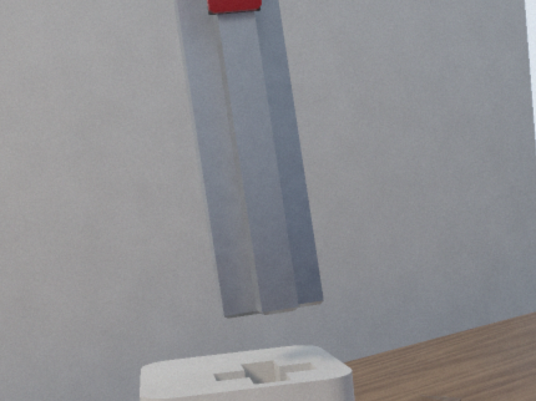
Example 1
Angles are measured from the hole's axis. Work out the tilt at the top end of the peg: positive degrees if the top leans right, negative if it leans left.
-3°
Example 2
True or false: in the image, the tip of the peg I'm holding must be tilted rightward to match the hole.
False
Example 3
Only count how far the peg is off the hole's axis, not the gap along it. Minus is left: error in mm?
4.7 mm
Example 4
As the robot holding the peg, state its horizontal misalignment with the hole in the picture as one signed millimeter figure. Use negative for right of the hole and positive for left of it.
-4.7 mm
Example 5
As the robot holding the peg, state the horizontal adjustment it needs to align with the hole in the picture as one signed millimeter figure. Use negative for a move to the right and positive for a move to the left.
+4.7 mm
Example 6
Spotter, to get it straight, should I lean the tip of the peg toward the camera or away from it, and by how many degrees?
Away from the camera, 4°
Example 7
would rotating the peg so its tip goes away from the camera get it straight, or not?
yes
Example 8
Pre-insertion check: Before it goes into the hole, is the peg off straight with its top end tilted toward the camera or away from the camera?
Its top end is tilted 4° away from the camera.
